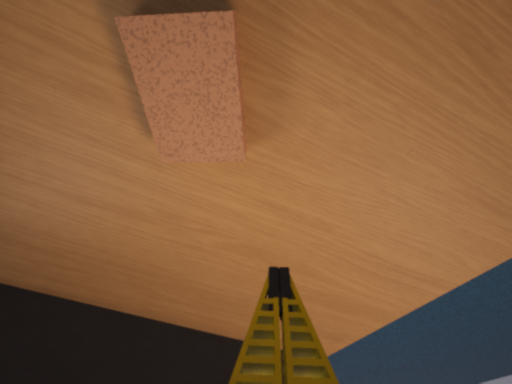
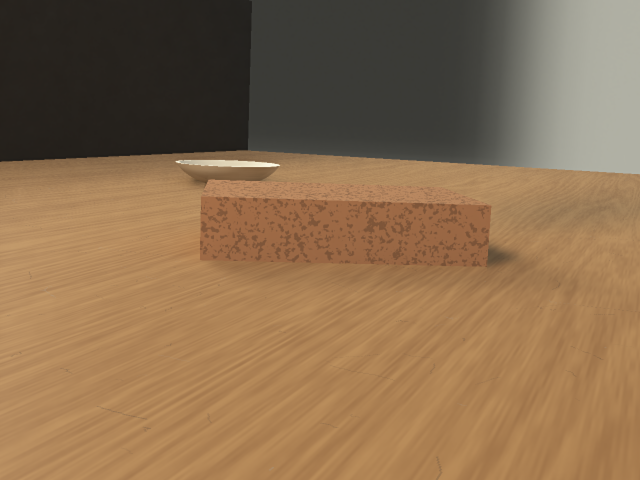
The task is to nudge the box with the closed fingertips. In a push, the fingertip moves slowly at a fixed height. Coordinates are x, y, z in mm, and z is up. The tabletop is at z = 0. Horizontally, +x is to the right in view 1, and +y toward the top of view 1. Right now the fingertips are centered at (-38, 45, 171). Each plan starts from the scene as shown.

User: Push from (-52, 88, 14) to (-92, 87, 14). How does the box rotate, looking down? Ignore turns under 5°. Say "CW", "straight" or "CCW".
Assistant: straight

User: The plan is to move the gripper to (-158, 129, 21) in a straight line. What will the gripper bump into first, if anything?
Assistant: The box

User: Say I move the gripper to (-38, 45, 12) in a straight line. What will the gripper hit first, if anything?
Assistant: Nothing

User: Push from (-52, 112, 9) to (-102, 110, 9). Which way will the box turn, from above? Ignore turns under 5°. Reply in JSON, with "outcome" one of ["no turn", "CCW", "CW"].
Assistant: {"outcome": "CCW"}

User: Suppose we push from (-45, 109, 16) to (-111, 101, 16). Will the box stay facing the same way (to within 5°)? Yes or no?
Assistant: No

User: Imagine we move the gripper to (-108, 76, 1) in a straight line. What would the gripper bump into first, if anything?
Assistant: The box

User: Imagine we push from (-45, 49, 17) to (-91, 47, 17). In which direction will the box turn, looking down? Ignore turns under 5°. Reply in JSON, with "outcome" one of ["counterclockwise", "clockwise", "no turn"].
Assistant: {"outcome": "clockwise"}

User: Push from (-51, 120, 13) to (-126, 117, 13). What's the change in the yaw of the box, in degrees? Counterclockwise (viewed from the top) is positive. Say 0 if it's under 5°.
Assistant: 38

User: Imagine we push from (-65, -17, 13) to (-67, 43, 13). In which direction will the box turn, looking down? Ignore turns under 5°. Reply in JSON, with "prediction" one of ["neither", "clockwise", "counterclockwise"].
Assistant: {"prediction": "counterclockwise"}
